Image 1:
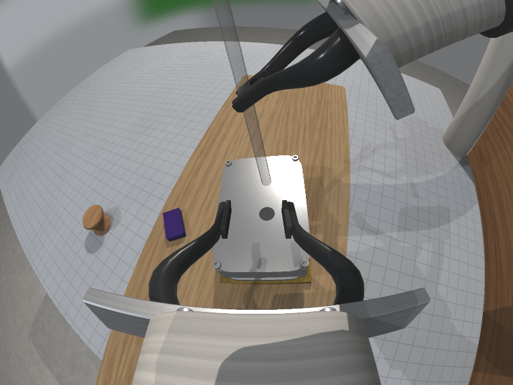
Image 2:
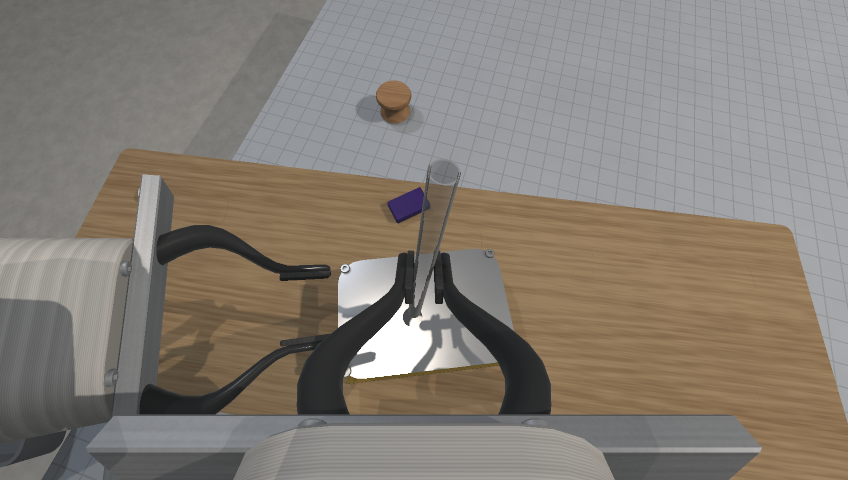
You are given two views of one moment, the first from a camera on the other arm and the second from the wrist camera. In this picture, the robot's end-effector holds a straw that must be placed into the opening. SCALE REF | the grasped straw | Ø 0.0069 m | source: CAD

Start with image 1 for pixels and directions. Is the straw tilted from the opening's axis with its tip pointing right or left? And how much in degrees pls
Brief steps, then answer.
Tip at [266, 182]
50 mm back along its center line: [252, 123]
If it were straight, that would be at [257, 127]
The difference has a component of 3.7 px left
At about 1.82 px/mm, that's 3.7 / 1.82 = 2.0 mm
Its rear end leans asin(2.0 / 50) = 2° that way, so its tip points right
Answer: 2° right
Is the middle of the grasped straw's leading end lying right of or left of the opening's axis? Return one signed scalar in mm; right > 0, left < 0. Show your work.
Tip at [266, 182], opening at [266, 213]
Gap along the axis ≈ 42.3 mm
Pushed straight in, it lands at [271, 211]
Its miss has a component of 4.9 px right
Scale that way ≈ 1.15 px/mm
Offset = 4.9 / 1.15 = 4.3 mm
Answer: 4.3
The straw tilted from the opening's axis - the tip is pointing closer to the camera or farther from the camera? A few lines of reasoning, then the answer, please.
If it were straight, the straw would be seen about 37° from end-on
It's seen about 43° from end-on
Its rear end leans 43 - 37 = 6° farther from the camera, so its tip points closer to the camera
Answer: closer
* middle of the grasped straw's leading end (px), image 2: [414, 311]
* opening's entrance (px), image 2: [412, 316]
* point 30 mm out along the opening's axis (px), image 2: [410, 309]
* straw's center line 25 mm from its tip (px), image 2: [416, 299]
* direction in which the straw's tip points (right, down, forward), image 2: [-0.08, 0.45, 0.89]
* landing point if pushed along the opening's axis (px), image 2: [416, 322]
